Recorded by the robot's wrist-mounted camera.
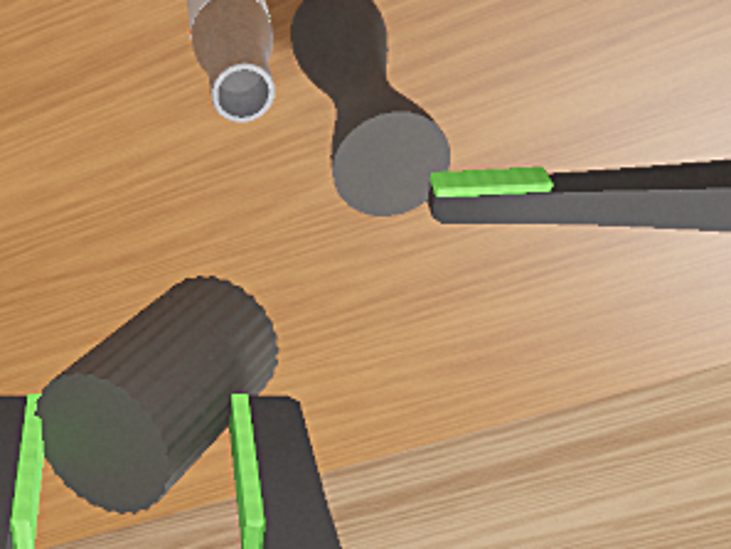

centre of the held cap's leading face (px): x=216, y=338
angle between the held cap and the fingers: 32 degrees
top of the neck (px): x=243, y=93
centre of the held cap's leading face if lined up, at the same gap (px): x=287, y=318
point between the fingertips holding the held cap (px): x=137, y=410
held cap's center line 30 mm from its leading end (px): x=100, y=444
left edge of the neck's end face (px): x=211, y=99
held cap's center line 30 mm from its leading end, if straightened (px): x=232, y=495
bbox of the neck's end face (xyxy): [211, 63, 274, 122]
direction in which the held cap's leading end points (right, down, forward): [0.52, -0.42, 0.75]
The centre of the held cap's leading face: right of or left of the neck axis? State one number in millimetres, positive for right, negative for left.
-10.1
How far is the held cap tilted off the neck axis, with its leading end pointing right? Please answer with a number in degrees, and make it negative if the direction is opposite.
29
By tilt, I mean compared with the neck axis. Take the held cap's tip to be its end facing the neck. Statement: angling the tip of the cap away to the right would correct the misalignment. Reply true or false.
false
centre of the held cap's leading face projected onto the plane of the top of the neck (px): x=193, y=110
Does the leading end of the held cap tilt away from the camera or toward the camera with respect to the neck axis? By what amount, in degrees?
away, 15 degrees
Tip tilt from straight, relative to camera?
15° away from the camera.
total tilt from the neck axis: 32 degrees
